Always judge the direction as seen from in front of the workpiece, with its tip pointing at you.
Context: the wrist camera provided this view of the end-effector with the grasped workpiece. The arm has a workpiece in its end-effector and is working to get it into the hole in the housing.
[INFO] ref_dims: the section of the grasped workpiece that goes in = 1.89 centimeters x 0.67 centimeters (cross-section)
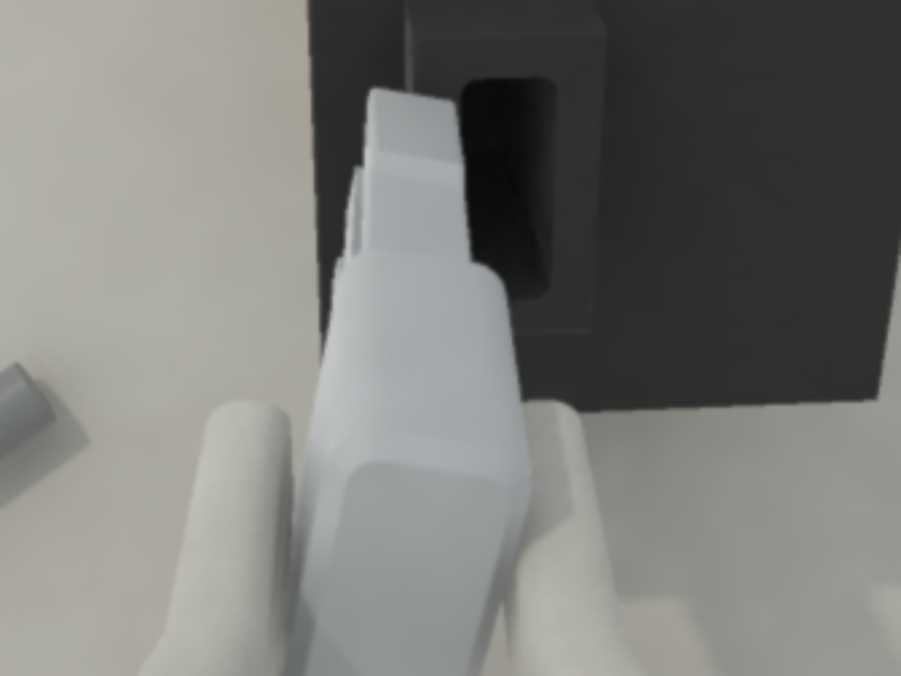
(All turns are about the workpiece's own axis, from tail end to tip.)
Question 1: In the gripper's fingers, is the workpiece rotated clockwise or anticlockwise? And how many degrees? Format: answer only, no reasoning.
11° anticlockwise
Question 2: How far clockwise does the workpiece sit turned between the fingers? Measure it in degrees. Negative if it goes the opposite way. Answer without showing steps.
-11
